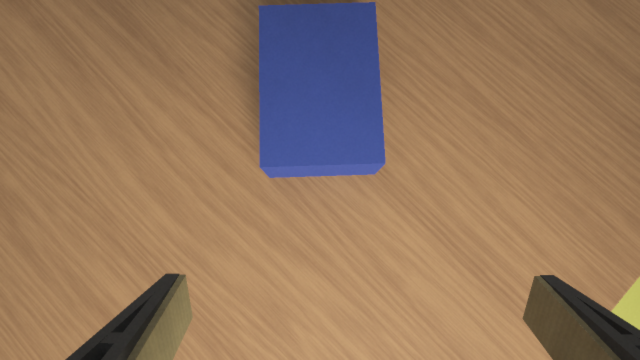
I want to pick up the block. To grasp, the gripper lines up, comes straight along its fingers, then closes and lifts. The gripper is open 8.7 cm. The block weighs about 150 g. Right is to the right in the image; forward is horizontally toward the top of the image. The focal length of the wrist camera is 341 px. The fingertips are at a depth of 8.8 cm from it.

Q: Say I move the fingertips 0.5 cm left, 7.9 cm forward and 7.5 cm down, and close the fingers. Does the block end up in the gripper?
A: Yes.
